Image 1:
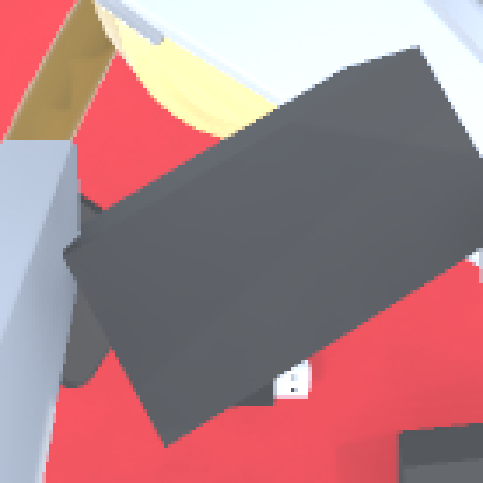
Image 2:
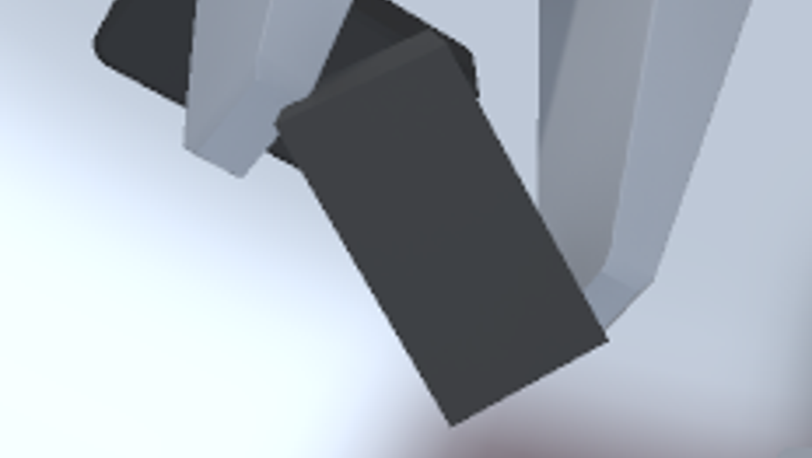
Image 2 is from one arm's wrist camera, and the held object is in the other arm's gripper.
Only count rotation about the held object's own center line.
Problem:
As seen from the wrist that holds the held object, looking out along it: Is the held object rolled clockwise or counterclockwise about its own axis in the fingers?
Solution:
Counterclockwise
